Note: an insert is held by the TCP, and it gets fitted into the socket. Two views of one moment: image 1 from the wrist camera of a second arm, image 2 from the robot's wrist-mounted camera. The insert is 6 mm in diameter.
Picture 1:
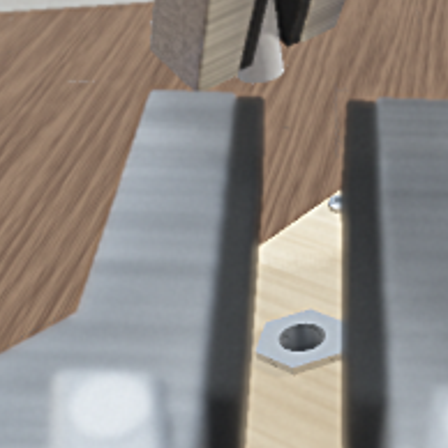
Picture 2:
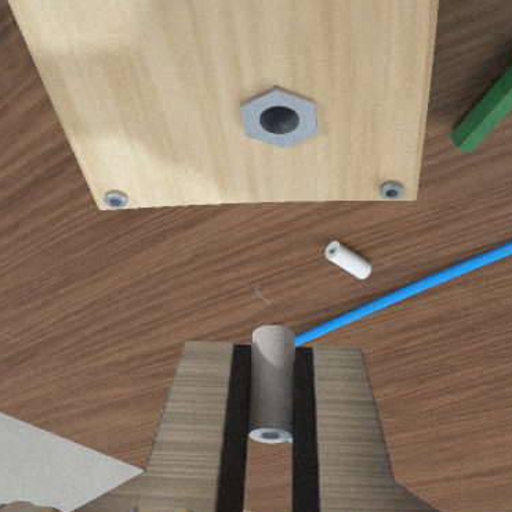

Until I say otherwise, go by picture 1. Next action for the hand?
It's lined up and straight, so slide it straight in.
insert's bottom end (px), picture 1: [260, 73]
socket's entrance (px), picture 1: [301, 337]
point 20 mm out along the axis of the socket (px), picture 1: [284, 221]
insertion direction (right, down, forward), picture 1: [0.14, 0.86, 0.49]
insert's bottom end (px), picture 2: [273, 335]
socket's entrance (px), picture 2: [279, 120]
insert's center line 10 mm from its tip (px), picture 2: [271, 399]
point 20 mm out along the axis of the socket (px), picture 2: [277, 209]
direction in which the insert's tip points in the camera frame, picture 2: [0.05, -0.92, 0.38]
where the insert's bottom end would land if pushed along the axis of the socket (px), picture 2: [279, 121]
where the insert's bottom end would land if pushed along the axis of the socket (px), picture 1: [300, 337]
